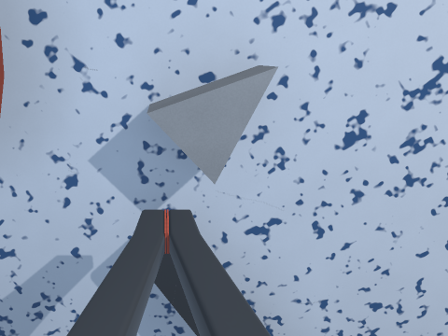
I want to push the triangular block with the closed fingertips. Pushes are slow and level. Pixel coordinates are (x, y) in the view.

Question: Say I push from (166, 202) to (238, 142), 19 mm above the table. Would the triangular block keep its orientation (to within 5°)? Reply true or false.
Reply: false
